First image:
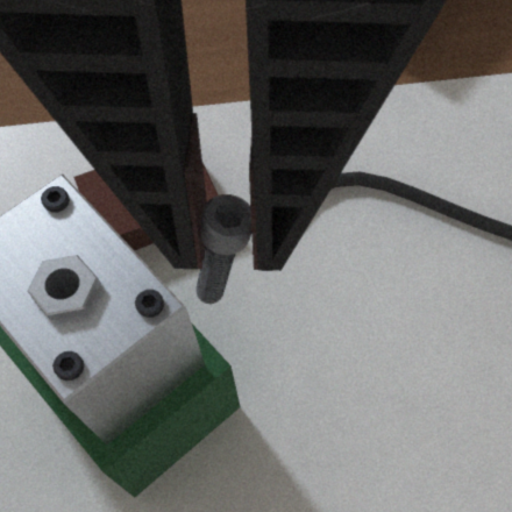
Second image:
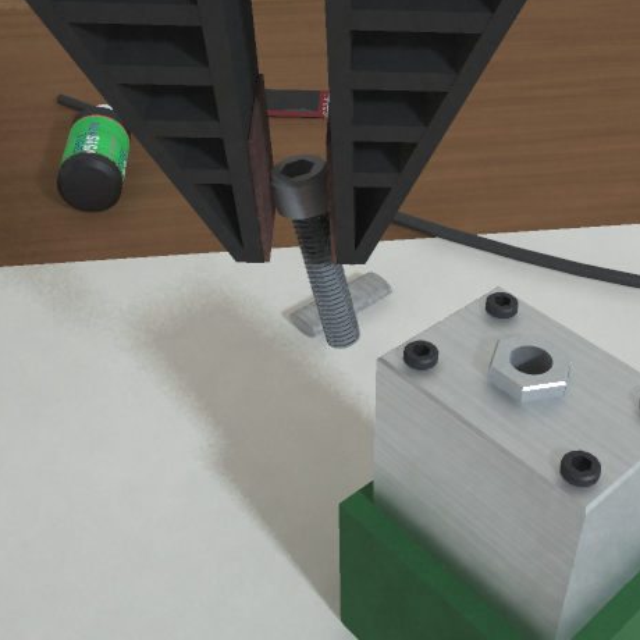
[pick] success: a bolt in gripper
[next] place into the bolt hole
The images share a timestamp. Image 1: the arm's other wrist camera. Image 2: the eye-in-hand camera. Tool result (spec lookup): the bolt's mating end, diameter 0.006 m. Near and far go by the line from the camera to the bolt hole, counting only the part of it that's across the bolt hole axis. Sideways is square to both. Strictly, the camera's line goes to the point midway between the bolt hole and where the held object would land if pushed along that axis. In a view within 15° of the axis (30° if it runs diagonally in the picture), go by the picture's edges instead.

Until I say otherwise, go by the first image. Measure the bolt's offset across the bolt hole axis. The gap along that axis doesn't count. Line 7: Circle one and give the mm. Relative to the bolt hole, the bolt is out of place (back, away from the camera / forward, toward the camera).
Forward, toward the camera, 16.8 mm
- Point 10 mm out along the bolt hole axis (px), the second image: (538, 314)
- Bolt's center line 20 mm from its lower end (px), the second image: (317, 242)
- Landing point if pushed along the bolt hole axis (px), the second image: (343, 347)
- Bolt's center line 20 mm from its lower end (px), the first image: (220, 250)
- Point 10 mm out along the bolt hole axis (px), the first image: (48, 263)
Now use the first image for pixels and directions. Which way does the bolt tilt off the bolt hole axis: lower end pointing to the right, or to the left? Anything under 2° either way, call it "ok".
Left
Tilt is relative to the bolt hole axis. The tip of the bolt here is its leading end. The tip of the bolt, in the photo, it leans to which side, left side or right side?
left
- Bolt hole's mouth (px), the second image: (531, 359)
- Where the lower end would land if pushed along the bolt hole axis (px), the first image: (210, 295)
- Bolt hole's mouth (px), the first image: (62, 283)
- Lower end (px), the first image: (209, 291)
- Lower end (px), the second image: (343, 338)
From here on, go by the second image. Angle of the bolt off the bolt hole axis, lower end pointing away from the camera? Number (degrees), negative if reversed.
1
